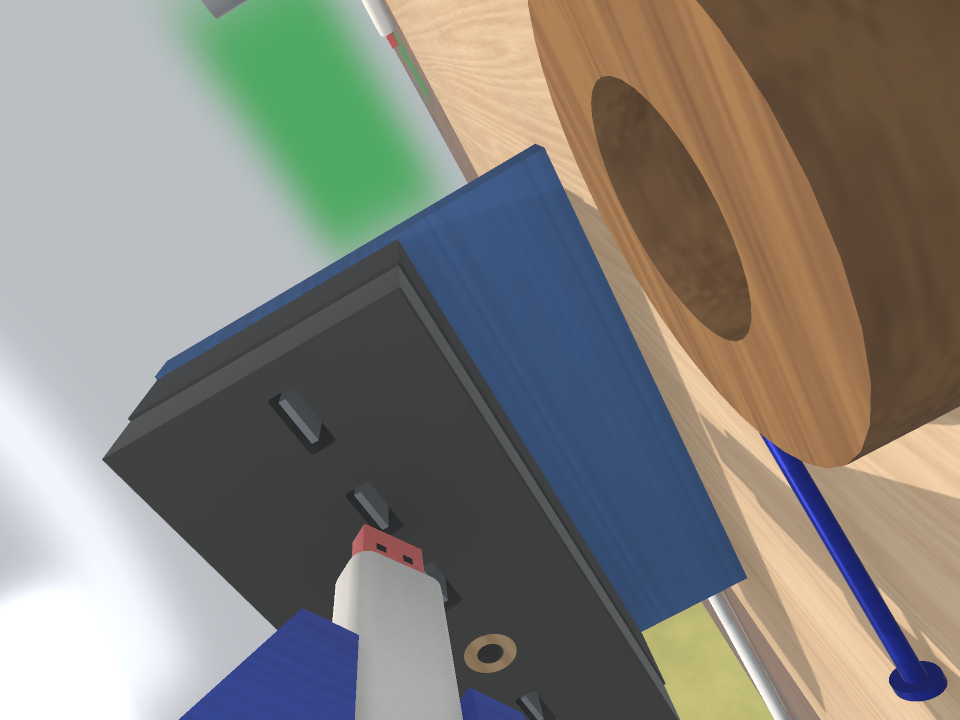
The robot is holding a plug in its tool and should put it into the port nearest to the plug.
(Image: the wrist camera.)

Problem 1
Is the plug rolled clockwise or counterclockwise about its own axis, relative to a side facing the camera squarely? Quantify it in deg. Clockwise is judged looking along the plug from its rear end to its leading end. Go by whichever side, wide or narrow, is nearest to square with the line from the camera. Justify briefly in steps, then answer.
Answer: Across its leading end, its midline runs from [358, 532] to [415, 558]
Square to the camera, that would run from [353, 548] to [420, 542]
So it's rolled about 32° clockwise
Answer: 32 degrees clockwise
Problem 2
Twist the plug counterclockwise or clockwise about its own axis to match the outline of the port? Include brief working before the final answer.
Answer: Across its leading end, its midline runs from [358, 532] to [415, 558]
Matched to the port, that would run from [369, 521] to [404, 568]
So it's rolled about 28° counterclockwise
Answer: clockwise
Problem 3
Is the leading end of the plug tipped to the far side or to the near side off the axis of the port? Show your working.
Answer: If it were straight, the plug would be seen about 40° from end-on
It's seen about 32° from end-on
Its rear end leans 40 - 32 = 8° to the near side, so its leading end points to the far side
Answer: far side
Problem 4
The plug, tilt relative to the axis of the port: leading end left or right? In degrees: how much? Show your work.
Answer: Leading end at [387, 545]
30 mm back along its center line: [392, 667]
If it were straight, that would be at [388, 690]
The difference has a component of 3.6 px right
At about 7.34 px/mm, that's 3.6 / 7.34 = 0.5 mm
Its rear end leans asin(0.5 / 30) = 1° that way, so its leading end points left
Answer: 1 degree left
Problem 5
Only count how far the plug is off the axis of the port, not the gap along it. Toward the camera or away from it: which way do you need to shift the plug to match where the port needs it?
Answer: Toward
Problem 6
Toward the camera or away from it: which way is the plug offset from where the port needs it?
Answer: Away
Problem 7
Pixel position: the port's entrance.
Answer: [375, 511]
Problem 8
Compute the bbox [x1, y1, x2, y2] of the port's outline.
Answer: [344, 481, 405, 540]
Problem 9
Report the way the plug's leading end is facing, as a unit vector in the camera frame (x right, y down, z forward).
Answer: [-0.16, -0.28, 0.95]
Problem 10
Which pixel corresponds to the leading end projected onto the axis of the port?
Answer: [375, 526]
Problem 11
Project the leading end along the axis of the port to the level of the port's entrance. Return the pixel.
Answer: [387, 530]
